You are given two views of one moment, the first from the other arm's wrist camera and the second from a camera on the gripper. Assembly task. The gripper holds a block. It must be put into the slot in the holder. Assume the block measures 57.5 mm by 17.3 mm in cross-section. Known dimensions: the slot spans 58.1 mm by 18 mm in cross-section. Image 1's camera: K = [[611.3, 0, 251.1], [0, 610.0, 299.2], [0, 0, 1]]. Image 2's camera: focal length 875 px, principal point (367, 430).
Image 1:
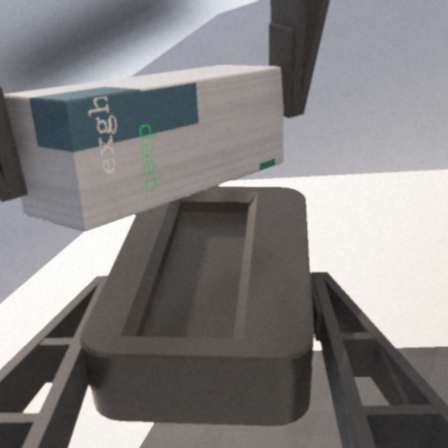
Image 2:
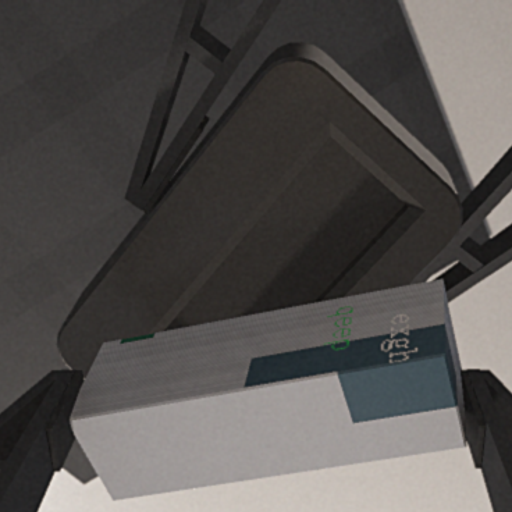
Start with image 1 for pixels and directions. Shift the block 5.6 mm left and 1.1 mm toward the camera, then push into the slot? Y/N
No. That move goes the wrong way. Swing the block's back end 8.9° toward the camera, pivoting on its leading end. Twist it 34.1° counterclockwise, as seen from its back end. Shift the block 5.6 mm right and 1.1 mm toward the camera. Then guide it straight in.

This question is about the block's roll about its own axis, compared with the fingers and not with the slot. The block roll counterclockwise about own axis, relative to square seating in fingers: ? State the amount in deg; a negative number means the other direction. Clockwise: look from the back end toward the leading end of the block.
15.6

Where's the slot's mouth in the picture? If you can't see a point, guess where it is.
(201, 250)

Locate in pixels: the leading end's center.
(170, 186)

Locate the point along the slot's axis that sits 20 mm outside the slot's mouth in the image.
(196, 164)

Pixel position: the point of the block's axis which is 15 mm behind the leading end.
(163, 111)

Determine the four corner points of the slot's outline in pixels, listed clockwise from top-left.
(180, 194), (249, 194), (232, 331), (133, 329)

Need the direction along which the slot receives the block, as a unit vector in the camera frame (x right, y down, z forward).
[0.01, 0.82, 0.57]

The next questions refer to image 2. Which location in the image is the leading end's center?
(282, 354)

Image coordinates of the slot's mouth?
(262, 297)

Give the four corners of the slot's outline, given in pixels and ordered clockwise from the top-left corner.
(330, 139), (409, 210), (204, 429), (127, 375)

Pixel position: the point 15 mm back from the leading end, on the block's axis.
(271, 409)

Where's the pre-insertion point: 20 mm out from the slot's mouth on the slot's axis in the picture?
(253, 346)

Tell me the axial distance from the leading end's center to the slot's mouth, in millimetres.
15.1

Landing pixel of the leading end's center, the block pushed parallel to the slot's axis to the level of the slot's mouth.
(286, 316)

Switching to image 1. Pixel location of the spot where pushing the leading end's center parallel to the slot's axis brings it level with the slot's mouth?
(175, 249)
